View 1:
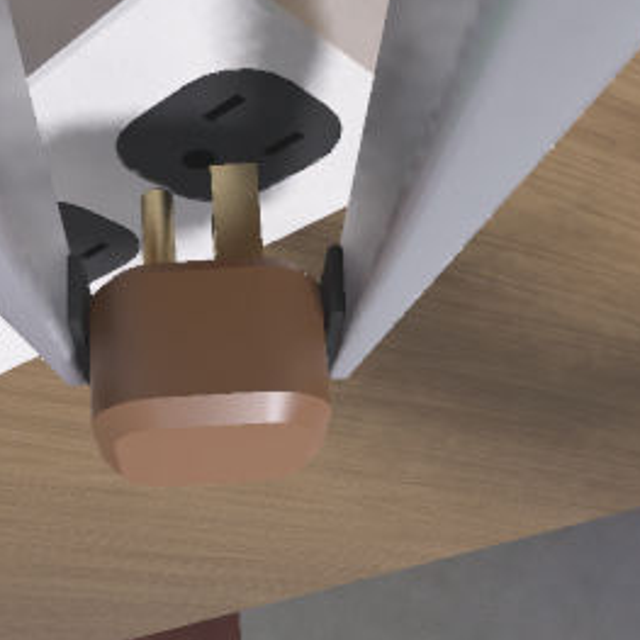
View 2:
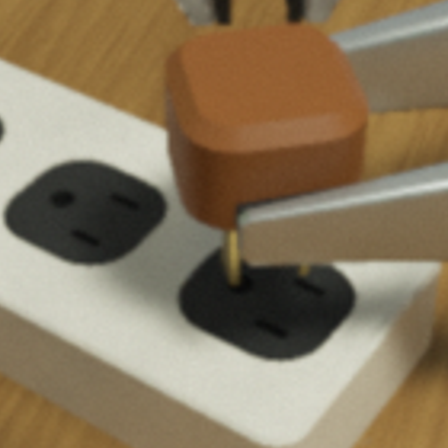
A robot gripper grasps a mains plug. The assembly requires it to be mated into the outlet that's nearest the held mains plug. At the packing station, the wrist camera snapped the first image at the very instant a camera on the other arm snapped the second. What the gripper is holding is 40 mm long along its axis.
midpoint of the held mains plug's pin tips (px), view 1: x=197, y=193
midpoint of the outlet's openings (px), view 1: x=227, y=142
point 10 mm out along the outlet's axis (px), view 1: x=230, y=204
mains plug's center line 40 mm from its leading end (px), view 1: x=212, y=455
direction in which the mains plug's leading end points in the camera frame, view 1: [-0.04, -0.96, 0.26]
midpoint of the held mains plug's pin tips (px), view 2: x=258, y=249
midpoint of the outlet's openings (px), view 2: x=266, y=296
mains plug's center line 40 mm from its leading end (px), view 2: x=264, y=73
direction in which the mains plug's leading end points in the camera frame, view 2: [0.01, 0.74, 0.67]
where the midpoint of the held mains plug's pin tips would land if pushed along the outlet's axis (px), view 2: x=258, y=279
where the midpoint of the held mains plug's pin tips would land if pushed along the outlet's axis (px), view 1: x=195, y=146
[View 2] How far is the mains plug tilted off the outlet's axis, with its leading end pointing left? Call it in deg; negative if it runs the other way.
1
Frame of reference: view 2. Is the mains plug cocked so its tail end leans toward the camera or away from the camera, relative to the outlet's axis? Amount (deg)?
toward, 1 degree
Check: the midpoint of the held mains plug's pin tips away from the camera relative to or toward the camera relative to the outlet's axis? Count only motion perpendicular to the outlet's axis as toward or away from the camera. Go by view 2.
away
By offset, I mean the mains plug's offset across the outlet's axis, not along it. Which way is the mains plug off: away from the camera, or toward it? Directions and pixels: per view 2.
away
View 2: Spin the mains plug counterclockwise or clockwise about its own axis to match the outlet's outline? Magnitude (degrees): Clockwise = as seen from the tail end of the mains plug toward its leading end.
counterclockwise, 43 degrees
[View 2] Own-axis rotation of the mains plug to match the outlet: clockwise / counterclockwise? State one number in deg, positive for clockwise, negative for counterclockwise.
-43
